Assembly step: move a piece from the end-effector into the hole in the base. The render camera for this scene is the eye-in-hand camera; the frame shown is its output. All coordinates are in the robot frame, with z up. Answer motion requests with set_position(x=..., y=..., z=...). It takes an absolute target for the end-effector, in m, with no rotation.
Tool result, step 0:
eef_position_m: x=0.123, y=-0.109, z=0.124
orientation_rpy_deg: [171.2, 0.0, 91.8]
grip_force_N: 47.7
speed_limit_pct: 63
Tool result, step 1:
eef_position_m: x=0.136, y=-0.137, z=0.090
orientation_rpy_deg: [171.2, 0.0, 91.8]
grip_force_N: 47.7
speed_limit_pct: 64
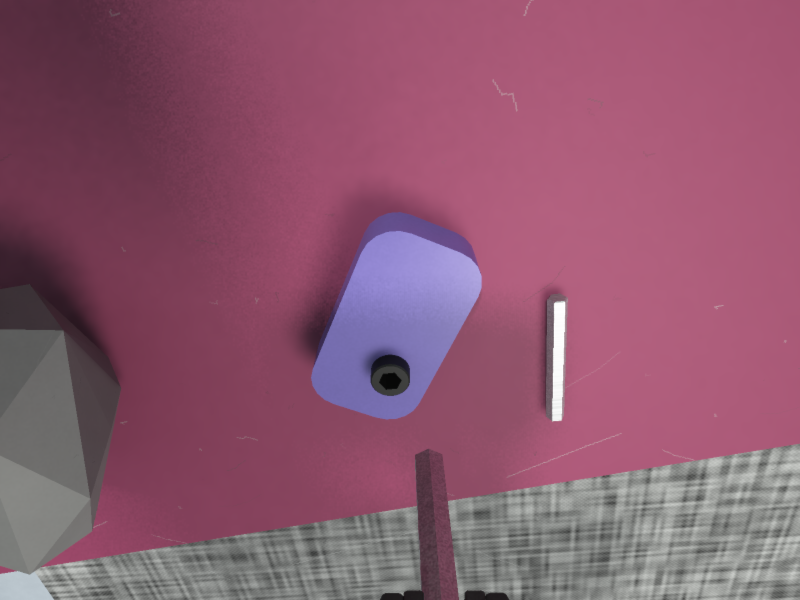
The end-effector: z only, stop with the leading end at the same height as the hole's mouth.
set_position(x=0.136, y=-0.137, z=0.048)

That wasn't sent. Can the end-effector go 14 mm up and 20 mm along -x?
set_position(x=0.116, y=-0.137, z=0.104)

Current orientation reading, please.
[171.2, 0.0, 91.8]

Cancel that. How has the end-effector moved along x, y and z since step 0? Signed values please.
x=0.013, y=-0.028, z=-0.034
